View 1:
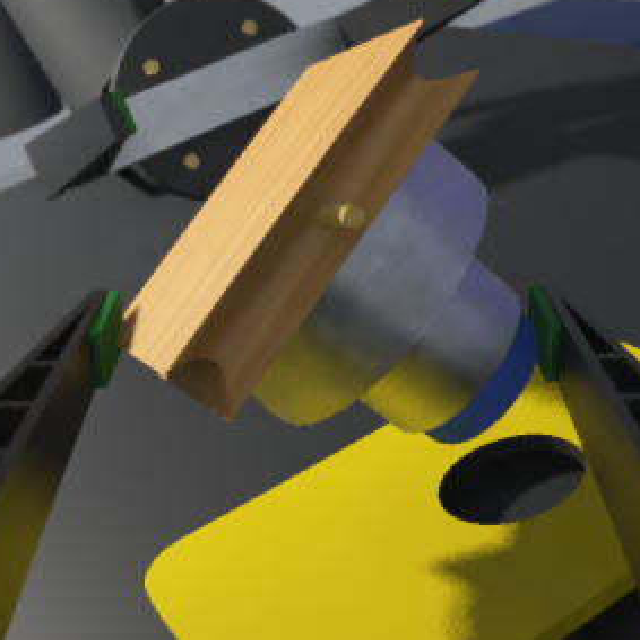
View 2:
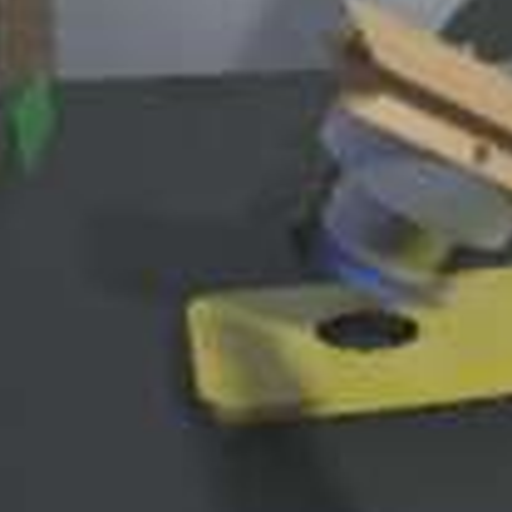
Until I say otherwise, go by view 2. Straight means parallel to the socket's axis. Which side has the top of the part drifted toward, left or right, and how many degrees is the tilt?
Right, 31°
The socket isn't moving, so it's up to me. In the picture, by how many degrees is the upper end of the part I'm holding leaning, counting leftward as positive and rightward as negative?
-31°
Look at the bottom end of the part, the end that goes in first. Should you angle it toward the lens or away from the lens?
toward
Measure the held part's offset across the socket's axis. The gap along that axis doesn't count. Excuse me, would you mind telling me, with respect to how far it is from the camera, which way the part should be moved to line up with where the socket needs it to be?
Farther from the camera
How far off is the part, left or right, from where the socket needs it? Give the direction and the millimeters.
1.1 mm left
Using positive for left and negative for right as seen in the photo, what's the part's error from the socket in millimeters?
+1.1 mm
